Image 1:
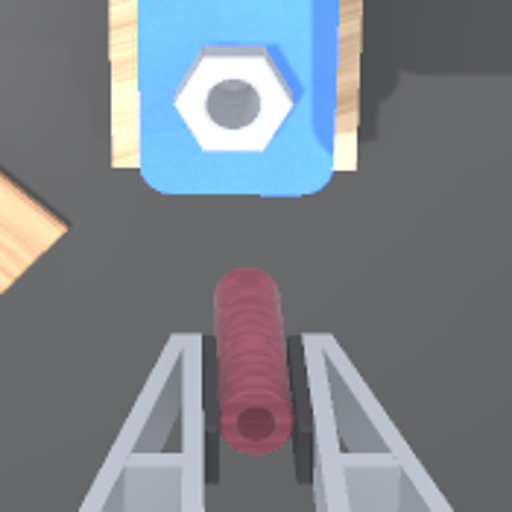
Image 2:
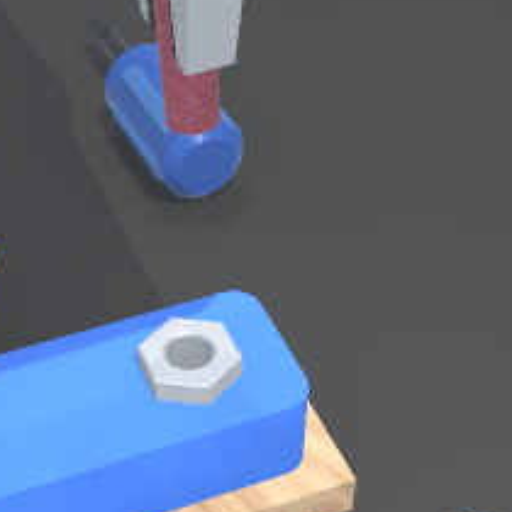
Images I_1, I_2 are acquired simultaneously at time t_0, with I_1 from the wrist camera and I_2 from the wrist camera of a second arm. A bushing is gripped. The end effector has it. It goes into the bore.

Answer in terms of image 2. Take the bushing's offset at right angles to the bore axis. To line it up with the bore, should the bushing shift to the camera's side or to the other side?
the camera's side
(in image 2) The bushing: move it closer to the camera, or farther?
Closer
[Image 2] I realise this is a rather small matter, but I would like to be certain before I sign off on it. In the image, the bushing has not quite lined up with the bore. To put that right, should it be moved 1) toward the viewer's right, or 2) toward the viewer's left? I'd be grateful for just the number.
2
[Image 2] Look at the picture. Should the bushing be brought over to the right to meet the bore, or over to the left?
left
